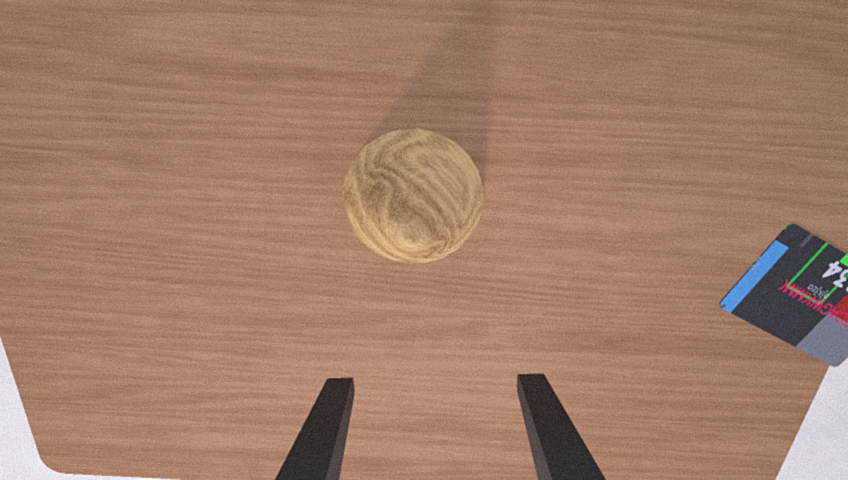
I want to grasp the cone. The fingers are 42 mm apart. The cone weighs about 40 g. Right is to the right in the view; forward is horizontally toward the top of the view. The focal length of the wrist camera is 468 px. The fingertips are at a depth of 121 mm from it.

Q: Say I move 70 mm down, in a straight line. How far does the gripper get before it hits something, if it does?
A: All the way

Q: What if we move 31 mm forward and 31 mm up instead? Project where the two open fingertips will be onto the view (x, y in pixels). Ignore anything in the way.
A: (318, 356) and (563, 351)

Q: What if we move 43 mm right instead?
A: (518, 384) and (682, 381)

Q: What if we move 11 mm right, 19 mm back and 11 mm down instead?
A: (400, 409) and (542, 406)

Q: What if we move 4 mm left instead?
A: (338, 383) and (501, 380)

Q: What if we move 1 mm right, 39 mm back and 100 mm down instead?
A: (390, 312) and (476, 310)

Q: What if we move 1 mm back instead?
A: (354, 386) and (516, 382)

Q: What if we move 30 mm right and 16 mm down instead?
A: (464, 348) and (610, 345)

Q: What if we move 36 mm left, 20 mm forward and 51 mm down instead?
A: (268, 238) and (389, 235)
